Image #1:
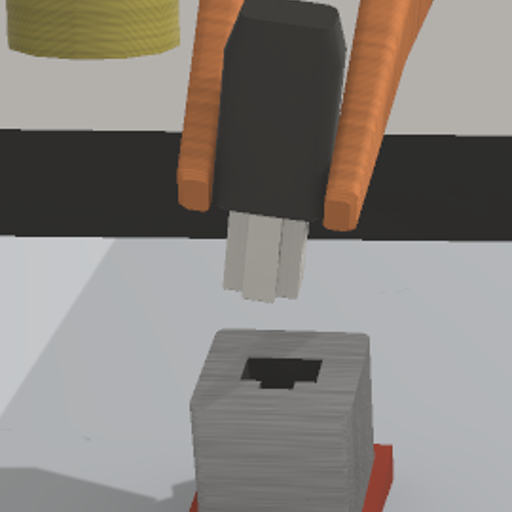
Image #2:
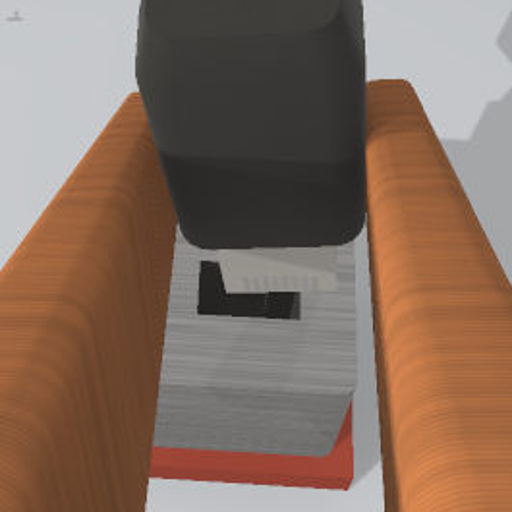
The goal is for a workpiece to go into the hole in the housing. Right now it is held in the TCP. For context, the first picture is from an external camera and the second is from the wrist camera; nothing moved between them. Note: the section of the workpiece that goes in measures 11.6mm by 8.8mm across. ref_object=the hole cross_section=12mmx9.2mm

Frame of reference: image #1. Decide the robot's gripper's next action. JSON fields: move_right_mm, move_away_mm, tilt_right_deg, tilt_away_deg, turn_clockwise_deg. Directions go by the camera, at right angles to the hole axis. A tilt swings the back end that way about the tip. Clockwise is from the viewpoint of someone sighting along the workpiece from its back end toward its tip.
{"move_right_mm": 2.1, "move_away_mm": -3.7, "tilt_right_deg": -8, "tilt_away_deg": 1, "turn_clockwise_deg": 1}
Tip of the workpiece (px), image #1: x=263, y=284
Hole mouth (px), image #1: x=281, y=369
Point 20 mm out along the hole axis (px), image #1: x=275, y=258
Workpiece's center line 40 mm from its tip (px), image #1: x=285, y=51
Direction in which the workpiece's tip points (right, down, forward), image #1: [-0.15, 0.88, 0.45]
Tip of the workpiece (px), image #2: x=281, y=264
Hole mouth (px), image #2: x=249, y=290
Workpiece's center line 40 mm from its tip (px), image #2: x=249, y=36
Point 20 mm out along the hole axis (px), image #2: x=259, y=207
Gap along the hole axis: 13.5 mm
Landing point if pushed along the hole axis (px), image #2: x=272, y=316
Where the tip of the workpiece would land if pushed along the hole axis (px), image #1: x=267, y=358
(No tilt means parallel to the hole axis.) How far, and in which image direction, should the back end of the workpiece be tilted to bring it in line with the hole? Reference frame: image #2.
8° to the right
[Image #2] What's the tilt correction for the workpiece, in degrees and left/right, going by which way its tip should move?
8° left
